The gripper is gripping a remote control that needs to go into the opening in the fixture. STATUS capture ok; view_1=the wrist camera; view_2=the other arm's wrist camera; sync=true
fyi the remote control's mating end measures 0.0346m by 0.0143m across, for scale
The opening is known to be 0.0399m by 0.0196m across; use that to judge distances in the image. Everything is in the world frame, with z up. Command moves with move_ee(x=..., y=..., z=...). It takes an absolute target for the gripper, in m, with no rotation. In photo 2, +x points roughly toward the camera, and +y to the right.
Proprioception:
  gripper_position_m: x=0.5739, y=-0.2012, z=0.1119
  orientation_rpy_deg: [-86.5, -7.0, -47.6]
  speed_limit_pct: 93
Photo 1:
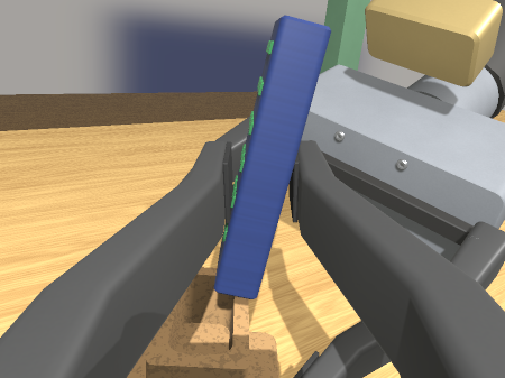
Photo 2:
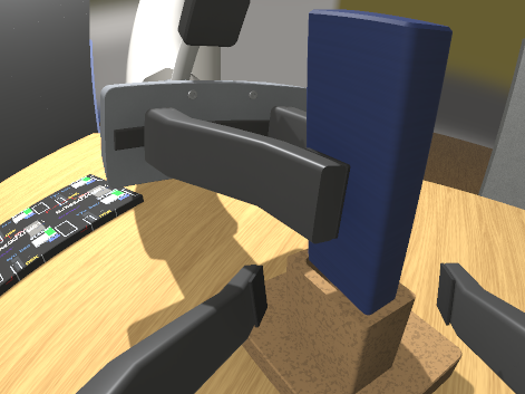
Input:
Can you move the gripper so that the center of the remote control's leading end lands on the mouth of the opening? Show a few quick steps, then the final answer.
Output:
Now at x=0.5739, y=-0.2012, z=0.1119
Move by x=-0.0136, y=0.0003, z=-0.0101
x: 0.5739 - 0.0136 = 0.5603
y: -0.2012 + 0.0003 = -0.2009
z: 0.1119 - 0.0101 = 0.1018
Final answer: move_ee(x=0.5603, y=-0.2009, z=0.1018)
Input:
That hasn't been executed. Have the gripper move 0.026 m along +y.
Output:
move_ee(x=0.5739, y=-0.1752, z=0.1119)
